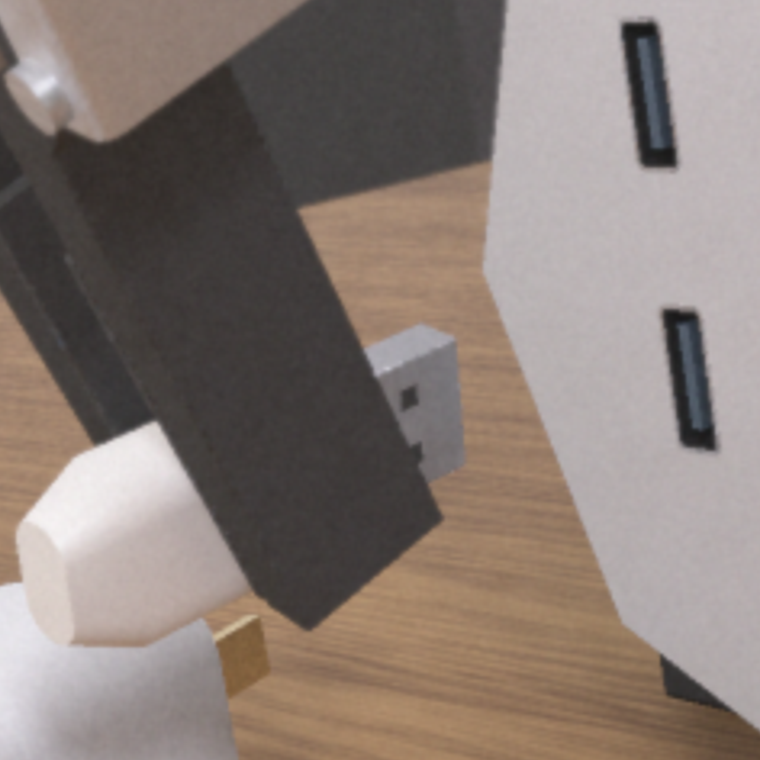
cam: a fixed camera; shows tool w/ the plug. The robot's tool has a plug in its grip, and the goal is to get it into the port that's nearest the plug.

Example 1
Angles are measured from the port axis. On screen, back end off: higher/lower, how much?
Lower, 7.5°
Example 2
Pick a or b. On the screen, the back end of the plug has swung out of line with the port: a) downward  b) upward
a
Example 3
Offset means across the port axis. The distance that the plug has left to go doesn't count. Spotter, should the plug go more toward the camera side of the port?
No
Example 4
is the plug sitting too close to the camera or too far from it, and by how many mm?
too close to the camera, 1.1 mm
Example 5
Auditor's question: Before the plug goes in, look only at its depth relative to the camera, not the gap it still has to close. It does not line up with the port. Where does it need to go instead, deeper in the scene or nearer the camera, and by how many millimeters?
Deeper in the scene, 1.1 mm
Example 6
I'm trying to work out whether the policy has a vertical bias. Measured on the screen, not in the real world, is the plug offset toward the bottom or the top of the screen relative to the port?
Top
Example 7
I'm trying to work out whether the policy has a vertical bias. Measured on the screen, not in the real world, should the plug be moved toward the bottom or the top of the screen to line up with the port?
Bottom
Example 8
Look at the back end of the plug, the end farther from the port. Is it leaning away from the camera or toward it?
Toward it
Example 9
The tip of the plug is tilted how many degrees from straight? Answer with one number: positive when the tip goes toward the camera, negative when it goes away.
-2.9°
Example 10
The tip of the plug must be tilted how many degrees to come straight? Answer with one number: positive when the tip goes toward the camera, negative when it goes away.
+2.9°
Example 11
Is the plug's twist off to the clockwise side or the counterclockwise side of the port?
clockwise
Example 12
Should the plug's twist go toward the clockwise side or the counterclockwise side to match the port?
counterclockwise
